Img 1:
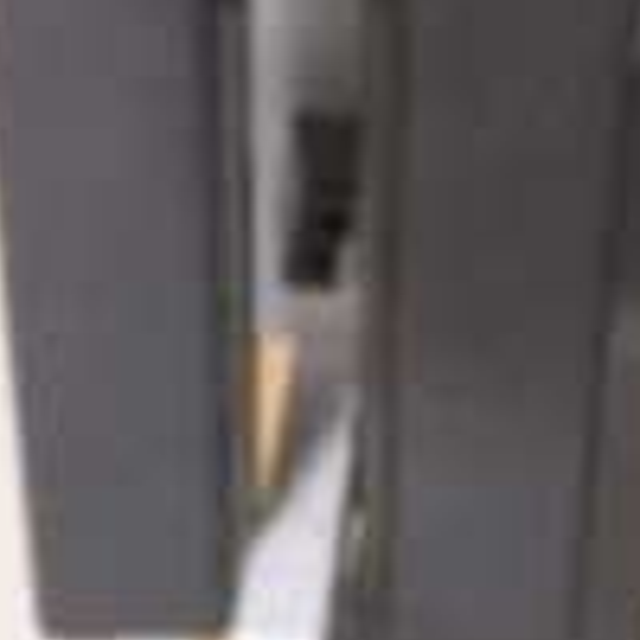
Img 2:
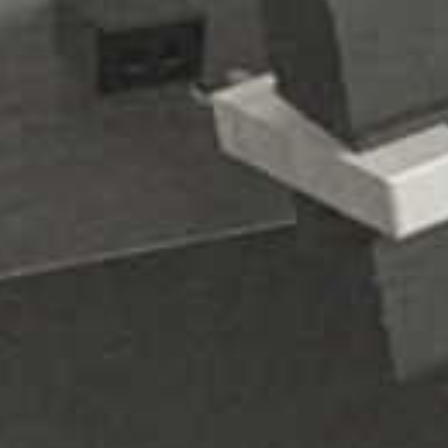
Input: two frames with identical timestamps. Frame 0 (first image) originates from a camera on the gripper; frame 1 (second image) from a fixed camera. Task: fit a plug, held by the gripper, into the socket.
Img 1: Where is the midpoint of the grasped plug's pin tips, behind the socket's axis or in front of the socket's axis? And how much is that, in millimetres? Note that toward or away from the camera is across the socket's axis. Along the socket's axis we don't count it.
In front, 2 mm
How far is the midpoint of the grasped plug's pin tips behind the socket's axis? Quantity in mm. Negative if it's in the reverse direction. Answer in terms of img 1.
-2
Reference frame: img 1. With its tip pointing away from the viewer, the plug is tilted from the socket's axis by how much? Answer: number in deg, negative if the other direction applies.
+3
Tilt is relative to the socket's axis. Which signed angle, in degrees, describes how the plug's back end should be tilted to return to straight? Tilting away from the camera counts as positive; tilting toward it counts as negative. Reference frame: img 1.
+3°
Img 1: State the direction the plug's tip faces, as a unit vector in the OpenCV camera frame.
[0.09, -0.58, 0.81]
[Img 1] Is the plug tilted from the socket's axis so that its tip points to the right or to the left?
Right
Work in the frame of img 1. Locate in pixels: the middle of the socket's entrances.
(329, 243)
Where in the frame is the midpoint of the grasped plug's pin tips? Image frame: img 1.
(351, 264)
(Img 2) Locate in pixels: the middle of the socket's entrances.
(153, 55)
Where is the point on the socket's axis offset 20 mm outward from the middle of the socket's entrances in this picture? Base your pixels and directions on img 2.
(272, 165)
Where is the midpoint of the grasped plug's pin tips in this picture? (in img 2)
(216, 84)
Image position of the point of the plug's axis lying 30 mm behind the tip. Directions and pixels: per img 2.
(408, 175)
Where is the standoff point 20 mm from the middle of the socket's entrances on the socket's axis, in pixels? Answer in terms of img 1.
(357, 459)
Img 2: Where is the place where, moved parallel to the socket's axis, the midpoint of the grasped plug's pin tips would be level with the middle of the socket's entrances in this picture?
(185, 56)
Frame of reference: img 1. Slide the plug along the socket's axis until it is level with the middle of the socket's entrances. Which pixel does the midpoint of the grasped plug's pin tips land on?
(344, 212)
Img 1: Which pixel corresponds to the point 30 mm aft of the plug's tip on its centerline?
(289, 625)
